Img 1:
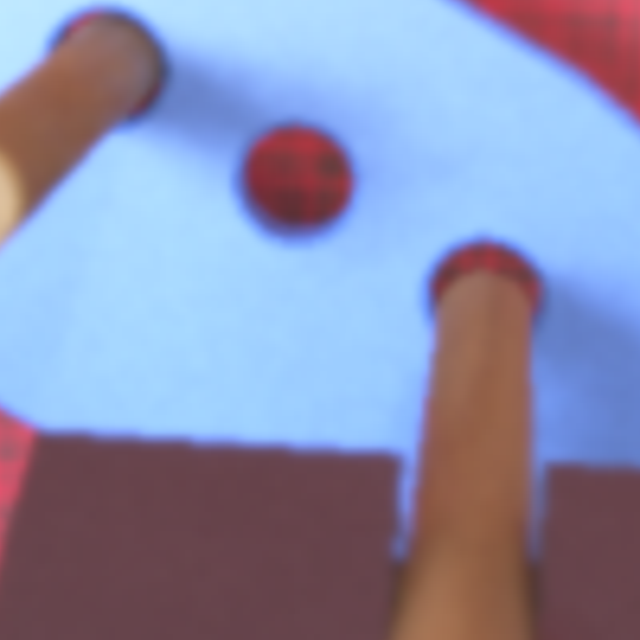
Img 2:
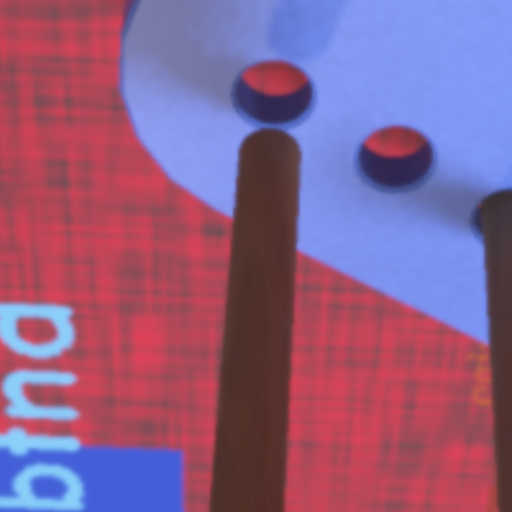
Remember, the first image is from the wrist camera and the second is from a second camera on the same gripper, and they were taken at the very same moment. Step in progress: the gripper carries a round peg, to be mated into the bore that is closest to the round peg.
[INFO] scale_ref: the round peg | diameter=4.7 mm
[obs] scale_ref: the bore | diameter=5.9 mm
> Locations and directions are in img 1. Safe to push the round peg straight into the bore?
Yes. It's lined up and straight, so slide it straight in.
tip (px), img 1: x=483, y=319
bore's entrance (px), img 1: x=484, y=299
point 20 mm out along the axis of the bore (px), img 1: x=478, y=381
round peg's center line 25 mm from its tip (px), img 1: x=476, y=434
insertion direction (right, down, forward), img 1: [0.04, -0.25, 0.97]
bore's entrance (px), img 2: x=274, y=95
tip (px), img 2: x=270, y=151
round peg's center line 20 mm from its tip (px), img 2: x=258, y=330
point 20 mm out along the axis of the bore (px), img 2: x=263, y=263
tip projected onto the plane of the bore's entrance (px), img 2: x=273, y=98
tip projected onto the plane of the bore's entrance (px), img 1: x=485, y=294
